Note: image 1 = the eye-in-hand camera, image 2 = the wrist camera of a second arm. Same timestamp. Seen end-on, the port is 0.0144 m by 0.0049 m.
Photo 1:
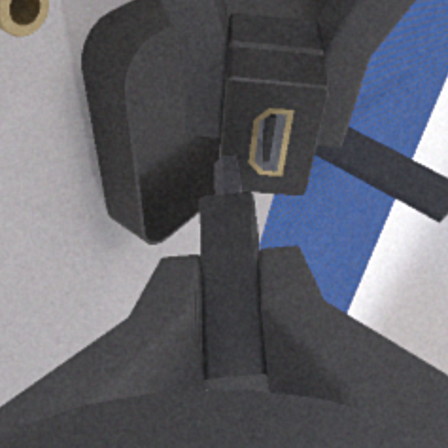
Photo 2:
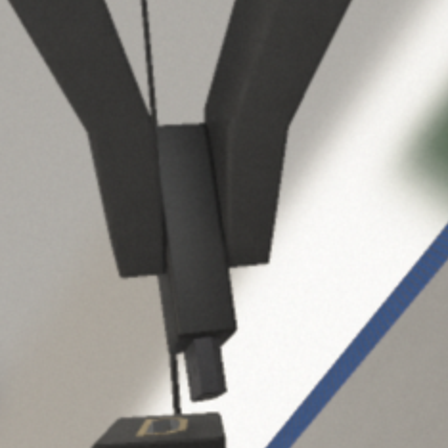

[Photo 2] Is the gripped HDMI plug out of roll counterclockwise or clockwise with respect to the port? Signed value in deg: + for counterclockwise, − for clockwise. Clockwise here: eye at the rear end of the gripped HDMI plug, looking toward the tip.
+9.8
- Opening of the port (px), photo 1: [269, 143]
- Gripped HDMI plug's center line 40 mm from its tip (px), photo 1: [238, 379]
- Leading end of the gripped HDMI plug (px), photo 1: [228, 176]
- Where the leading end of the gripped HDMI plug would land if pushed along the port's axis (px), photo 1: [228, 165]
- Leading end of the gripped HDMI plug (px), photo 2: [209, 397]
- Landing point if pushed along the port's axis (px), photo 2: [210, 417]
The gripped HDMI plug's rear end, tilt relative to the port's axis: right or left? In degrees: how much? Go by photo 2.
Left, 4.2 degrees
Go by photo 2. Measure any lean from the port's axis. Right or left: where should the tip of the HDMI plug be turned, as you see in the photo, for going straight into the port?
left
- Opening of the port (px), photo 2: [164, 425]
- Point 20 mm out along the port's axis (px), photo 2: [154, 294]
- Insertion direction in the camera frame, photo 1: [-0.03, -0.74, 0.68]
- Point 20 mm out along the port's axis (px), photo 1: [271, 220]
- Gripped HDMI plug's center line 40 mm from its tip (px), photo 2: [174, 160]
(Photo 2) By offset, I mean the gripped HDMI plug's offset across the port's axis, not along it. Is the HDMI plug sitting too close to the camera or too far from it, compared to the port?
Too far
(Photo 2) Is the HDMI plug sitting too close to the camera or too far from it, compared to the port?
Too far
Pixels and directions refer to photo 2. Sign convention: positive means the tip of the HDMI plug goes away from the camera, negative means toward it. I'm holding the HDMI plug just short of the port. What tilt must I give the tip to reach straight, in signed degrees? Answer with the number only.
10.5
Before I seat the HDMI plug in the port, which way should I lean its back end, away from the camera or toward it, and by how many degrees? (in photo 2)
Toward the camera, by 10.5 degrees.
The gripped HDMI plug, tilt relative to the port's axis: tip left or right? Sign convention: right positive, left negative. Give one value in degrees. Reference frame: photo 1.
-3.6
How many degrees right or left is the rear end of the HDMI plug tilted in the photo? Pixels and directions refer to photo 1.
3.6° right.
